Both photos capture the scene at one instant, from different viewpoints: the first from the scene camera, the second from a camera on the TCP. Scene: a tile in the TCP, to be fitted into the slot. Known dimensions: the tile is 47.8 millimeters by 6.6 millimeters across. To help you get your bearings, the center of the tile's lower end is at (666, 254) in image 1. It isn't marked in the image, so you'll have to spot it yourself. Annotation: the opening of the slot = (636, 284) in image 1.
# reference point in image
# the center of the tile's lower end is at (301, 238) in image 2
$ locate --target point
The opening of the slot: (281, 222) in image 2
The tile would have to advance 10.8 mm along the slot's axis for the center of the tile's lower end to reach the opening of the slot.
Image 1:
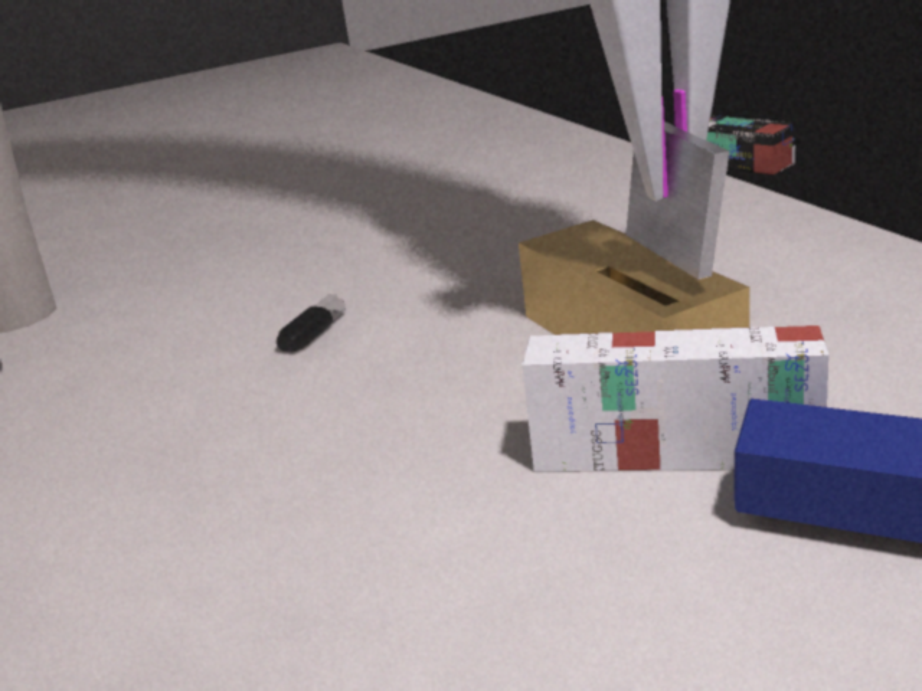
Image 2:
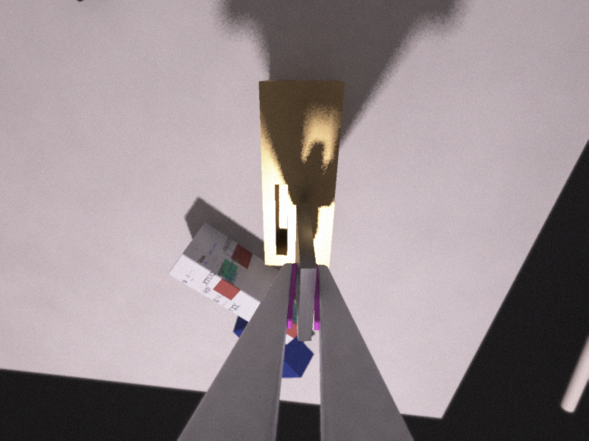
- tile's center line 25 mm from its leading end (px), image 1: (673, 196)
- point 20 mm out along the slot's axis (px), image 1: (633, 239)
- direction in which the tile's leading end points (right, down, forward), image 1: [0.00, 0.87, 0.50]
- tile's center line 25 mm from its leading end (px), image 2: (303, 267)
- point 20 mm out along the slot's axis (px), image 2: (277, 238)
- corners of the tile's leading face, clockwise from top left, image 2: (296, 202), (308, 202), (305, 268), (294, 268)
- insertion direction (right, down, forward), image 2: [0.08, -0.46, 0.89]
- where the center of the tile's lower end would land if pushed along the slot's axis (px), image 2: (301, 229)
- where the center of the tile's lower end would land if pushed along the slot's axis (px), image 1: (667, 279)
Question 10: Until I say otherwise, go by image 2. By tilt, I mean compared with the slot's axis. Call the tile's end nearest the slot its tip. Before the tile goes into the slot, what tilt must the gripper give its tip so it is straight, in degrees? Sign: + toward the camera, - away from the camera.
-6°
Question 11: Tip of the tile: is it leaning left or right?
Left.
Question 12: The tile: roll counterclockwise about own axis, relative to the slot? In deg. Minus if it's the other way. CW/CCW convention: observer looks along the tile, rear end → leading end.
0
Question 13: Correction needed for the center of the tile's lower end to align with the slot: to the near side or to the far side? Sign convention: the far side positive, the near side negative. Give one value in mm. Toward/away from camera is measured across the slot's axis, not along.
-3.0
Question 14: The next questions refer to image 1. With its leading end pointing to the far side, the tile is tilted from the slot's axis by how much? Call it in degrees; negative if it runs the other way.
3
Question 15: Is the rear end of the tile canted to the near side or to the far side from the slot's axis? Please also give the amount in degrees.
3° to the near side
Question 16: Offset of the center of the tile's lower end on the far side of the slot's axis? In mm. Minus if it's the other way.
3.7
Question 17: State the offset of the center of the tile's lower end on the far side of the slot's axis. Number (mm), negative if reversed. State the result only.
3.7
